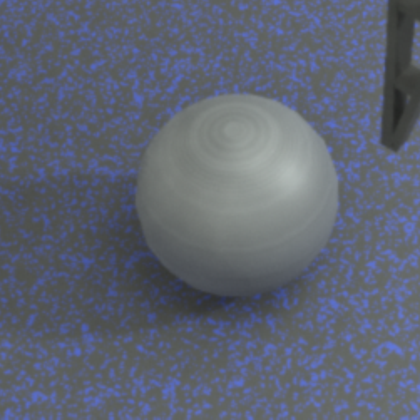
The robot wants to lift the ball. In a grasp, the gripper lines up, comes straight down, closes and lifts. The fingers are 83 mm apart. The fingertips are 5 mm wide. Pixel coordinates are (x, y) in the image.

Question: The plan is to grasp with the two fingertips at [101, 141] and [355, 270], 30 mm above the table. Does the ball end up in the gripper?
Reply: Yes.
